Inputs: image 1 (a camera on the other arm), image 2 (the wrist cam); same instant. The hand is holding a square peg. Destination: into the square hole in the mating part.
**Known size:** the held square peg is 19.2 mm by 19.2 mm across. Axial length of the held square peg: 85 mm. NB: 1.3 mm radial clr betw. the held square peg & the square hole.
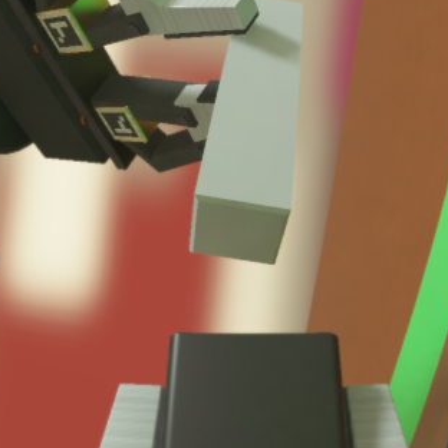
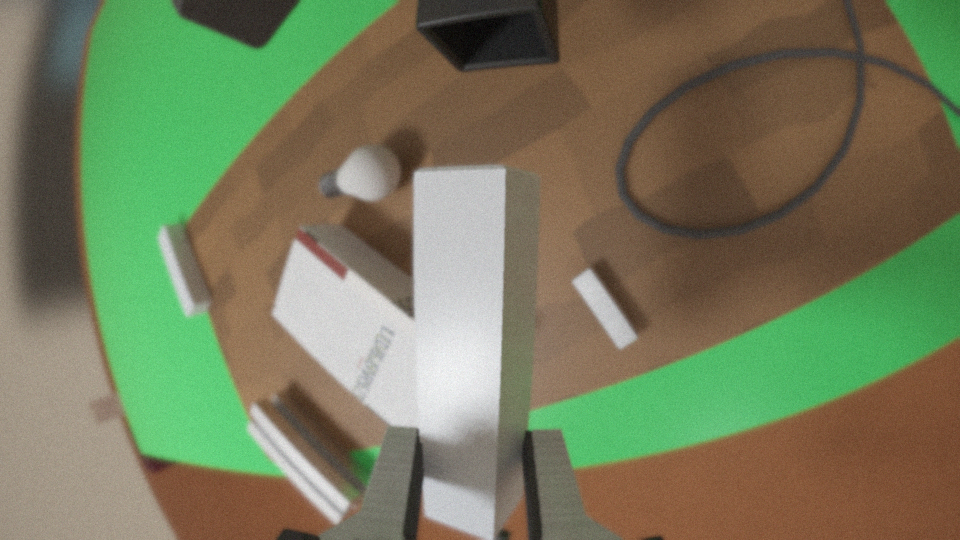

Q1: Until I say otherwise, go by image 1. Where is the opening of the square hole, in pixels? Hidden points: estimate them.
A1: (254, 369)
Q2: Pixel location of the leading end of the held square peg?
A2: (236, 234)
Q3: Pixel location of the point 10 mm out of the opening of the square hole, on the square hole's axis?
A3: (254, 322)
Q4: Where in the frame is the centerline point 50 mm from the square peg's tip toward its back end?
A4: (258, 88)
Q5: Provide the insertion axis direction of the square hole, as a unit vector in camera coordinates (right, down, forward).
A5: [0.00, 0.71, -0.70]
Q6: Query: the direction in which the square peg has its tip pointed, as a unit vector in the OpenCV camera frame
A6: [-0.09, 0.72, -0.68]
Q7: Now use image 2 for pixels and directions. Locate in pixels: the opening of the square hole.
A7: (493, 44)
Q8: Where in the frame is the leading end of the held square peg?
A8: (480, 169)
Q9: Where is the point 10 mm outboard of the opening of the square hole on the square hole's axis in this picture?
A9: (492, 83)
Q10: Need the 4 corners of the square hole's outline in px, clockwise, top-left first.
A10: (428, 30), (530, 15), (549, 60), (464, 68)
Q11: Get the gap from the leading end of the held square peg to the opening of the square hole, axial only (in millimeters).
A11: 30.5 mm
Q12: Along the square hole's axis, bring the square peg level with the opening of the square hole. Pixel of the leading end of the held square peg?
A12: (483, 38)
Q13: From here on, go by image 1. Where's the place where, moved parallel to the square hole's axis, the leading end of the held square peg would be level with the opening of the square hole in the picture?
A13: (233, 366)
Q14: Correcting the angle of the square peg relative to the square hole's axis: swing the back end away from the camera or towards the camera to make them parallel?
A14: Away
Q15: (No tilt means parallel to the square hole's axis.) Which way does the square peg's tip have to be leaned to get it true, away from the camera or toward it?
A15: Toward
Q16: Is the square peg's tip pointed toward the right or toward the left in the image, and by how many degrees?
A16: Toward the left, 5°
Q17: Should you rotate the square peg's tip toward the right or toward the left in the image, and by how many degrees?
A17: Toward the right, 5°
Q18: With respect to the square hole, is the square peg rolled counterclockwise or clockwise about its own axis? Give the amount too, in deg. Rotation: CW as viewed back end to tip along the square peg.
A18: Counterclockwise, 8°
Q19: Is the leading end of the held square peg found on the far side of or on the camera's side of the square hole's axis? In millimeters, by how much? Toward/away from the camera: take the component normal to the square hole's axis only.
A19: Camera's side, 1.0 mm
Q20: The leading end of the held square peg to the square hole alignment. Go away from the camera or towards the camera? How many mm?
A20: Away, 1.0 mm
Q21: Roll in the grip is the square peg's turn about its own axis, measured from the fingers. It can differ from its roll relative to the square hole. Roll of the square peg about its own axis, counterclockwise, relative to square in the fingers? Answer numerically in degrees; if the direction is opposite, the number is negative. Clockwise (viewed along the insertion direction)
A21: 27
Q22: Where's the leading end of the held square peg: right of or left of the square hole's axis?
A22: Left
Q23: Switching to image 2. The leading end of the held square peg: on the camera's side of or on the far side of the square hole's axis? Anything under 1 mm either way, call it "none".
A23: Camera's side
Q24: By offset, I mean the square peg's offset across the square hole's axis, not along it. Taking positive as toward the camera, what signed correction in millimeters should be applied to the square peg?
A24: -3.1 mm
